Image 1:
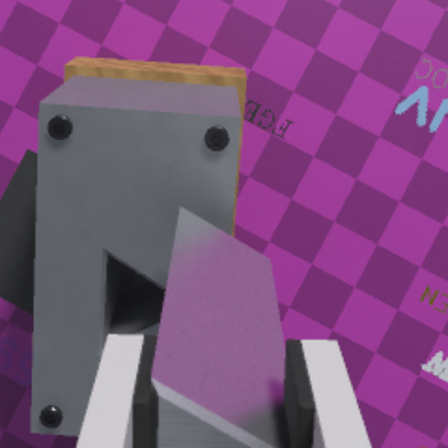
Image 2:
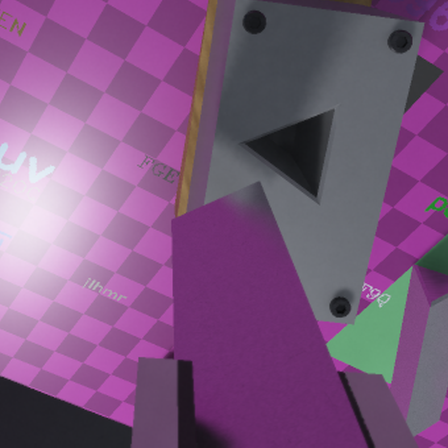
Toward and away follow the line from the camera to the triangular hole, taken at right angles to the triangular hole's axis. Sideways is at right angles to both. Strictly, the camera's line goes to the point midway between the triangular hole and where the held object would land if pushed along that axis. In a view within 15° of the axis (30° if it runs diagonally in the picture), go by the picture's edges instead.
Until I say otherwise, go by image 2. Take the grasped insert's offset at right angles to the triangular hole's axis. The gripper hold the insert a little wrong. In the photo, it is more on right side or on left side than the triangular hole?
Left side
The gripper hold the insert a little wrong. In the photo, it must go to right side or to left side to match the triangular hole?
Right side
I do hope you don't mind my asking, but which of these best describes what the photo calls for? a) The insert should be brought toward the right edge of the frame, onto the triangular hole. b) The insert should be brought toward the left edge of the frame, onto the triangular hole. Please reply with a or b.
a
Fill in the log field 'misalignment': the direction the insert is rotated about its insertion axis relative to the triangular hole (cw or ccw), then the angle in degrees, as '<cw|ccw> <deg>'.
ccw 2.8
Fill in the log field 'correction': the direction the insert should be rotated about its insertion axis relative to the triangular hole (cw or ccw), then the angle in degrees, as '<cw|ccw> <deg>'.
cw 2.8
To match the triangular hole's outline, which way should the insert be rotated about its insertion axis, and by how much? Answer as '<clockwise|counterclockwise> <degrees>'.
clockwise 2.8
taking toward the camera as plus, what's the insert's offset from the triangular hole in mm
-6.7 mm
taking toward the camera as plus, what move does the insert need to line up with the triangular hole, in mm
+6.7 mm
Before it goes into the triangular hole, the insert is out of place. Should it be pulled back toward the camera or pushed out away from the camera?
Pulled back
